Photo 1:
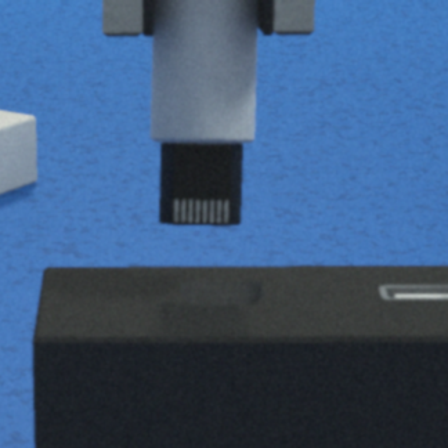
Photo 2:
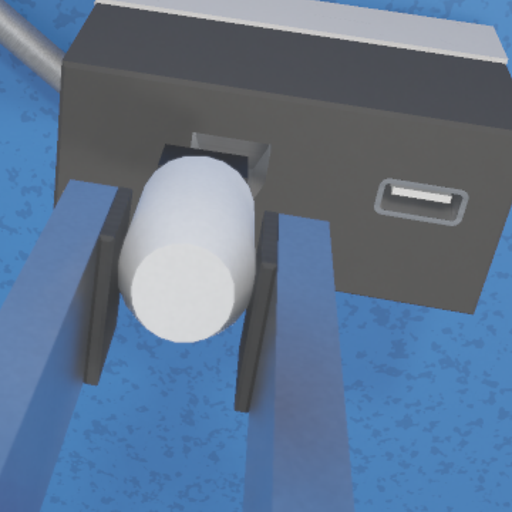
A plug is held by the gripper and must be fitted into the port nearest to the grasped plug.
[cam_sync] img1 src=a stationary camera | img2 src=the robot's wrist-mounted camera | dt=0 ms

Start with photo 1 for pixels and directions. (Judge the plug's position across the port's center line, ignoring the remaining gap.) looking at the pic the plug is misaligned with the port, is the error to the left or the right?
to the left
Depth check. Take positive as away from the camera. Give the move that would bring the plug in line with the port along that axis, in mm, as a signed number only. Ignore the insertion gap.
-2.4
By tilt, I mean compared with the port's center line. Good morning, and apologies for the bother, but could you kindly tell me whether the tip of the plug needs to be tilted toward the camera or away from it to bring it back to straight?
Away
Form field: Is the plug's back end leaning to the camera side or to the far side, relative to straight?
The back end leans 14.1° to the far side.
